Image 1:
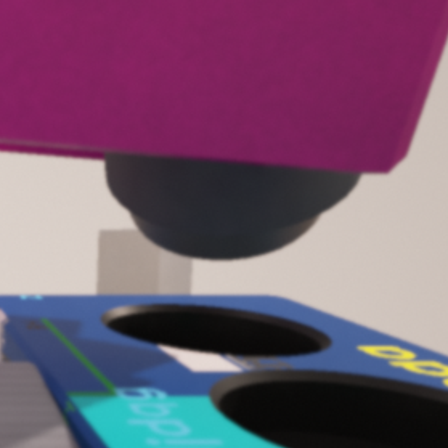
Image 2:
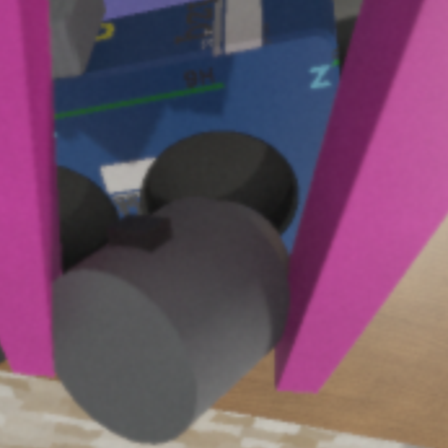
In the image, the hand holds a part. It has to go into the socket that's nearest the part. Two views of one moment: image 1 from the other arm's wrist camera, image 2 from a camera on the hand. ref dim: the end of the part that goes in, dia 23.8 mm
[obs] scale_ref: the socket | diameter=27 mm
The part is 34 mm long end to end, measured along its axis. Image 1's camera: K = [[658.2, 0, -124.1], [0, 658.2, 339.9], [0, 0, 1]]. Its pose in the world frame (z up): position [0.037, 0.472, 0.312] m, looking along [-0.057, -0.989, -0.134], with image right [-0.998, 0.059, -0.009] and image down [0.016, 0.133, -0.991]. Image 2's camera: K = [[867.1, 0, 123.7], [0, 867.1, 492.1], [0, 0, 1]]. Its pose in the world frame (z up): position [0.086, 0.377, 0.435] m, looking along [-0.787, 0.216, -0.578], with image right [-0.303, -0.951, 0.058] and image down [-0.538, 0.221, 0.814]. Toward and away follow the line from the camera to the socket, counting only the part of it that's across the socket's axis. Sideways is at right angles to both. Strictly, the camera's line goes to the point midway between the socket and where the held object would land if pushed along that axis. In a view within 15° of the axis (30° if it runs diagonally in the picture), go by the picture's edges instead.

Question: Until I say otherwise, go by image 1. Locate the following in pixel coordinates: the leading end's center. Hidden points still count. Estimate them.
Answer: [220, 205]
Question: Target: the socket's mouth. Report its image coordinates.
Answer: [208, 326]
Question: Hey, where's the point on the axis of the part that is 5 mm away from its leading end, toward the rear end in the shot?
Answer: [224, 175]
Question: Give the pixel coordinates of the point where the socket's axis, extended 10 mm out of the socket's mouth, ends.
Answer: [218, 255]
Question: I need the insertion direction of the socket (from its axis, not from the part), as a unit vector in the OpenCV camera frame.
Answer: [0.00, 0.96, 0.28]
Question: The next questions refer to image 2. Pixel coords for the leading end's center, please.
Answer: [235, 265]
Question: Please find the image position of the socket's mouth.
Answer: [218, 201]
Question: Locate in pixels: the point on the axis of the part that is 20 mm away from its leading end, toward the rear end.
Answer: [167, 319]
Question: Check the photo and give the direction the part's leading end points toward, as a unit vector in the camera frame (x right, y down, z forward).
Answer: [0.61, -0.57, 0.55]
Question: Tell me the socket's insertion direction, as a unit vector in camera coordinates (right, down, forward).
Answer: [0.08, -0.84, 0.54]
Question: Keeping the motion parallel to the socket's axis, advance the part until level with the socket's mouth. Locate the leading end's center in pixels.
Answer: [236, 202]
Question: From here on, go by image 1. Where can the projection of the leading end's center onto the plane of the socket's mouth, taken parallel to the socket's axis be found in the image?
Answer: [204, 321]
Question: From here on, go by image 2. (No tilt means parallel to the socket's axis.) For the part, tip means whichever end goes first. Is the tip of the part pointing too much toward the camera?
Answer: No
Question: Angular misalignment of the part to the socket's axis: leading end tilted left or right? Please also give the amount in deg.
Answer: 32° right
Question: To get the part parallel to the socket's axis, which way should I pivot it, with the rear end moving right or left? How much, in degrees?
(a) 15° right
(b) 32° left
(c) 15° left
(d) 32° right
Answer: d
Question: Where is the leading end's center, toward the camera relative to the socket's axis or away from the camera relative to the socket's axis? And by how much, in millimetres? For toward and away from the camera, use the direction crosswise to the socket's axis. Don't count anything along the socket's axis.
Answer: 0.4 mm away
